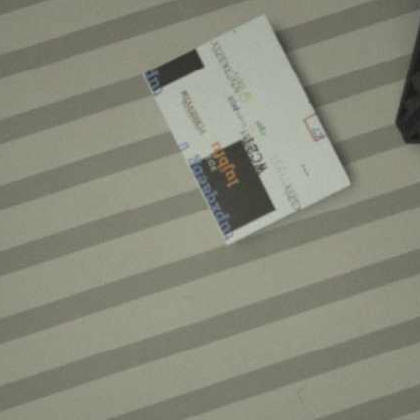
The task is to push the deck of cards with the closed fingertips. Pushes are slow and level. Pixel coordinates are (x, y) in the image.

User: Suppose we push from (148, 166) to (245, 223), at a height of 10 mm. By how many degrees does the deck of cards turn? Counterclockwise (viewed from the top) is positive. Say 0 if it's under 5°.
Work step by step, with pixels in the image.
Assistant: In the image, it goes mostly right.
The center of mass is at (247, 133).
The push's line passes below the center of mass.
Pushing right, below the center of mass, turns it counterclockwise.
Answer: 16
